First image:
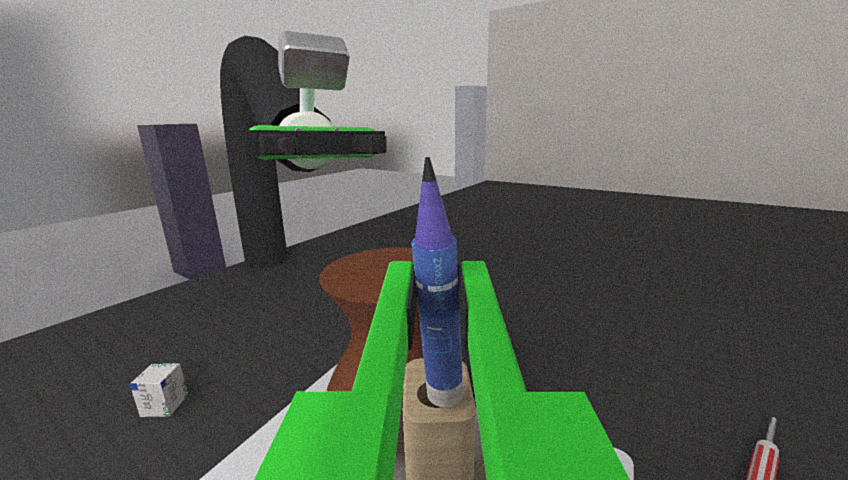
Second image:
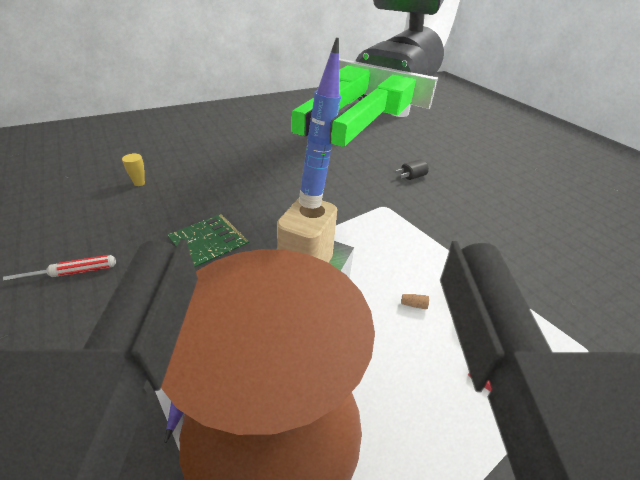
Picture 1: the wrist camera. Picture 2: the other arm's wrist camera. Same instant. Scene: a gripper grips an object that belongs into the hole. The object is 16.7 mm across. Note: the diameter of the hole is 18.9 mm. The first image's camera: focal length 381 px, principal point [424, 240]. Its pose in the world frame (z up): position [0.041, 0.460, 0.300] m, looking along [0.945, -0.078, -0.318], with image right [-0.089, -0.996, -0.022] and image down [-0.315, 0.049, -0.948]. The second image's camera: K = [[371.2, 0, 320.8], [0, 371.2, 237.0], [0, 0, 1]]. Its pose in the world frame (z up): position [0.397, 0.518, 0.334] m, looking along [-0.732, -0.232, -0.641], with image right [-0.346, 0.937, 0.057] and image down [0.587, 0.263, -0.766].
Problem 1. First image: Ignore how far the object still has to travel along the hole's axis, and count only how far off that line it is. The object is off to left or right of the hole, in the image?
Right

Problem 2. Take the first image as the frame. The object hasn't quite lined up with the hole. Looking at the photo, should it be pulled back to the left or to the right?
It should be pulled back to the left.

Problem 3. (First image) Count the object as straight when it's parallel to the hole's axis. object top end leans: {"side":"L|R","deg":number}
{"side":"L","deg":3}

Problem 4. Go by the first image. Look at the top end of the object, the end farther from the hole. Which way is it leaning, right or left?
Left

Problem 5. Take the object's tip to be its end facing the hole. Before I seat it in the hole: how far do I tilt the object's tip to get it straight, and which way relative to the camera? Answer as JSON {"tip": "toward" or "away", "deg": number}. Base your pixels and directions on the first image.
{"tip": "toward", "deg": 7}

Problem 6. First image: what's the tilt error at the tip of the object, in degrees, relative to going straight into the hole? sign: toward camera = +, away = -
-7°

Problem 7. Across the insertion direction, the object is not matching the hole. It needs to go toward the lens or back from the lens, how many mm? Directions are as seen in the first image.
Back from the lens, 3 mm.

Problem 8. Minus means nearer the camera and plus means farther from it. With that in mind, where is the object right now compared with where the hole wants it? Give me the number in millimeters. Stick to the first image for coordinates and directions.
-3 mm

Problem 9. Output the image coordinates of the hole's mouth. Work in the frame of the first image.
[436, 393]

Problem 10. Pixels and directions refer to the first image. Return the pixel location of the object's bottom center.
[445, 393]

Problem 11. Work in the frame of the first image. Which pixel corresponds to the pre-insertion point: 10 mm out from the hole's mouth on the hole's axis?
[436, 375]

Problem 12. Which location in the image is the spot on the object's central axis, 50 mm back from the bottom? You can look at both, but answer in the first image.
[438, 304]

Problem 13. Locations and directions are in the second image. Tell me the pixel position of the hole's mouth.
[312, 210]

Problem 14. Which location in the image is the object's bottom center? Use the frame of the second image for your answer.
[309, 203]

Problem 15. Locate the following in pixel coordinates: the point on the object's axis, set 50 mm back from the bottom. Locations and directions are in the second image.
[320, 138]

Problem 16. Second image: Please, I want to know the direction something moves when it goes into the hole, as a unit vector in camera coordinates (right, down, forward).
[-0.06, 0.77, 0.64]

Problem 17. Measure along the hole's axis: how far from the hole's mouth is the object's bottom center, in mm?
3 mm

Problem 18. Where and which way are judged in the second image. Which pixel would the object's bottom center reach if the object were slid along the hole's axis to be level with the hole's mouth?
[309, 206]

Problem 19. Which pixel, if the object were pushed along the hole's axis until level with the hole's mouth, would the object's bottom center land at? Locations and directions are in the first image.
[445, 398]

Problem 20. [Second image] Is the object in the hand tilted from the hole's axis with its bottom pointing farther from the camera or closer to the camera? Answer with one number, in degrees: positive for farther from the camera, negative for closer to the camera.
-5

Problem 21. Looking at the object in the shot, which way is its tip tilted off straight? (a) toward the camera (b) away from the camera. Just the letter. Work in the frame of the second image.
a
